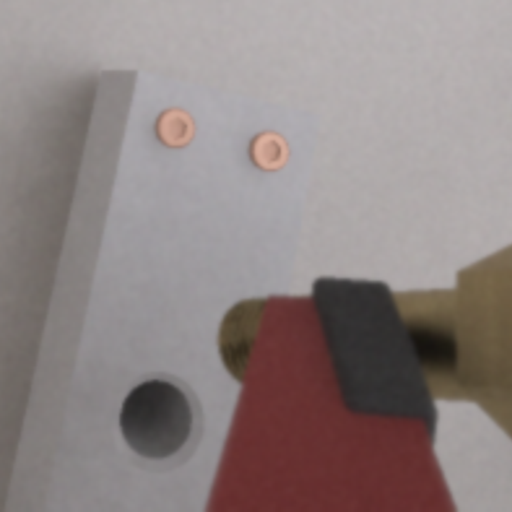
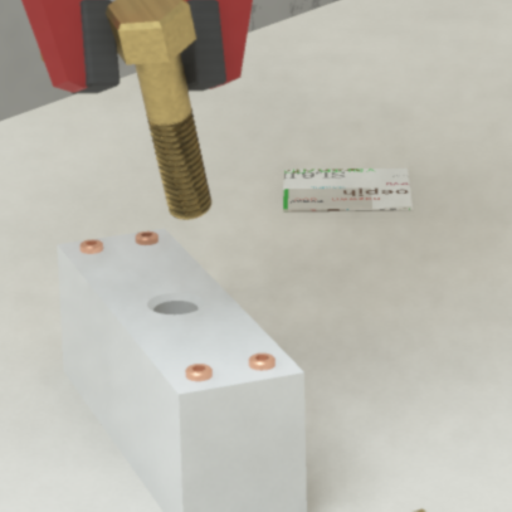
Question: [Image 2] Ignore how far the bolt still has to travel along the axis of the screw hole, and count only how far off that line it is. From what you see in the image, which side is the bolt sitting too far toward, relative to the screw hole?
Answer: The right
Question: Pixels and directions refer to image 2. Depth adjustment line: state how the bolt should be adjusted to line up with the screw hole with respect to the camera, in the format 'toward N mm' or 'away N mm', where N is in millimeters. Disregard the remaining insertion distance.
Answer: away 13.4 mm
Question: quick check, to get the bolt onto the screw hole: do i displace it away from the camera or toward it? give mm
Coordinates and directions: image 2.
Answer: away from the camera, 13.4 mm
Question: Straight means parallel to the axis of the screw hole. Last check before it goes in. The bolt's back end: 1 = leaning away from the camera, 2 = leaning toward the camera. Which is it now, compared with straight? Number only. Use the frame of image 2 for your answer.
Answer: 2
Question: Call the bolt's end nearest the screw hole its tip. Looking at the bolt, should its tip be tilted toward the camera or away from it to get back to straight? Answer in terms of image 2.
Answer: toward
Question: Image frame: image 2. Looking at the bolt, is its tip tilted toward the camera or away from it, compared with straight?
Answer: away
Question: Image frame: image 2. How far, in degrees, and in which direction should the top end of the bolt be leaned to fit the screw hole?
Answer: 8° to the right
